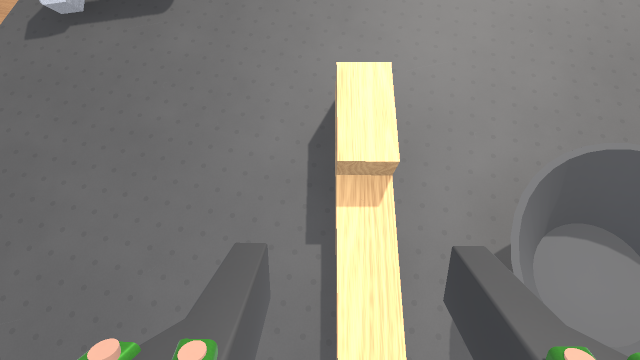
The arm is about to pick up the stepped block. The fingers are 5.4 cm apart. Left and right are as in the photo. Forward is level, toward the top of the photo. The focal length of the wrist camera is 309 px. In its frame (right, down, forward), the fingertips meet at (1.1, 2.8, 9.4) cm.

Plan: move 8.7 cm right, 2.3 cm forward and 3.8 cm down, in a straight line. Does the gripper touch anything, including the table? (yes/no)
no

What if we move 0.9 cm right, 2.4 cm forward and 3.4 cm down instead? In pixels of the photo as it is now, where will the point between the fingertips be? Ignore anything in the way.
(368, 221)

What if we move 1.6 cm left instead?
(304, 273)

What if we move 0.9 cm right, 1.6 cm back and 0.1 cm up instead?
(391, 334)

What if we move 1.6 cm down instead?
(353, 276)
